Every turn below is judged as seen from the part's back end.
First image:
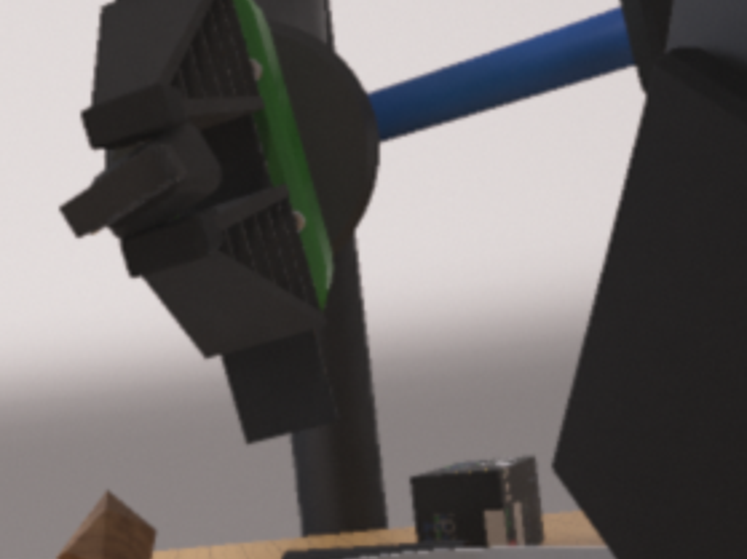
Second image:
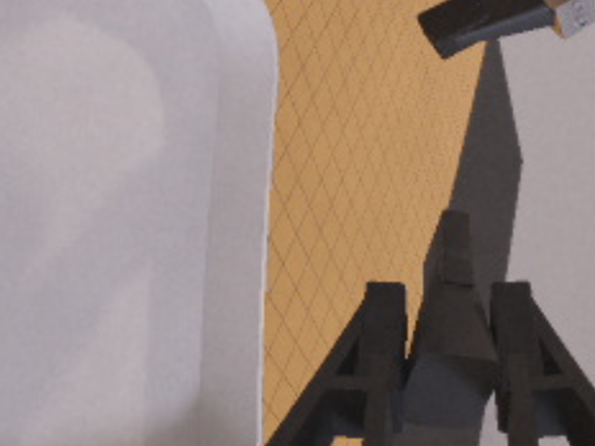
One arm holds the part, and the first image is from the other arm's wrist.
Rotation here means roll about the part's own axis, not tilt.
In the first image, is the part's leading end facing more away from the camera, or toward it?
toward

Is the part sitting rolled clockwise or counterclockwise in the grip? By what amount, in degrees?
15 degrees clockwise

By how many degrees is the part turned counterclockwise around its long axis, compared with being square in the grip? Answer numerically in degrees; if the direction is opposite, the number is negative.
-15
